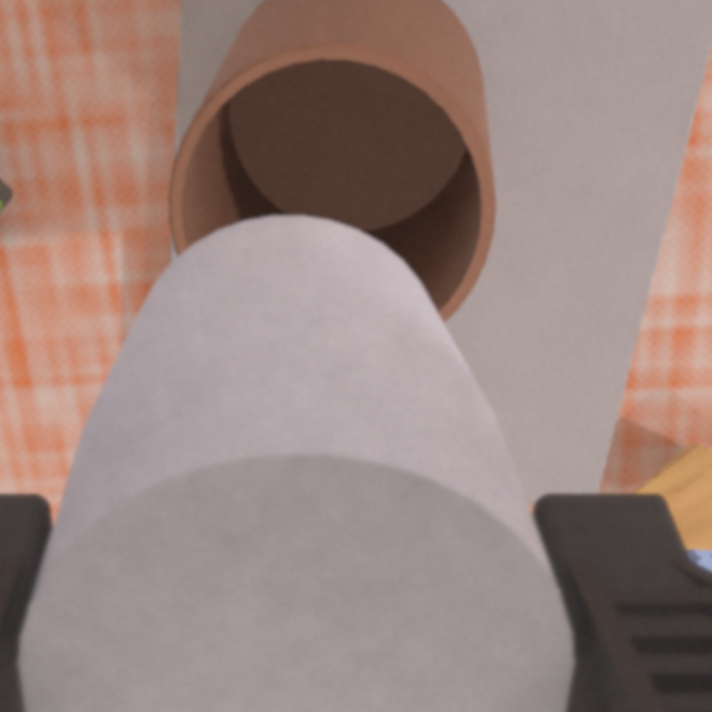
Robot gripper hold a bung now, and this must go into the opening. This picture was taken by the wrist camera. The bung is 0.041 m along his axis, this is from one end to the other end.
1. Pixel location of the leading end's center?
(286, 364)
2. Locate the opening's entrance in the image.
(330, 216)
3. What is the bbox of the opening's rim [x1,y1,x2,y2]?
[182, 59, 481, 356]
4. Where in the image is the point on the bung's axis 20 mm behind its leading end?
(290, 497)
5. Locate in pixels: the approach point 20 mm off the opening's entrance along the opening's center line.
(316, 287)
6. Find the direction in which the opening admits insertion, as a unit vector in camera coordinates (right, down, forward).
[0.10, -0.56, 0.82]
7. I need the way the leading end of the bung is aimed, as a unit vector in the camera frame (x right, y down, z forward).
[0.00, -0.62, 0.79]
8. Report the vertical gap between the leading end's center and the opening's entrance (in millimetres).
37.7
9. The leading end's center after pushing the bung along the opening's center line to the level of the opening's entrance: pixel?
(318, 215)
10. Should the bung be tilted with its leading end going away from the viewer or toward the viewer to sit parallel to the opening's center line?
away
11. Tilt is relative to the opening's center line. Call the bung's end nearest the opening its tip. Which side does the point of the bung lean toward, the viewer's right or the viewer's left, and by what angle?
The viewer's left, 6.4°
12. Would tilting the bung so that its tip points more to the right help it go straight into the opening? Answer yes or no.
yes
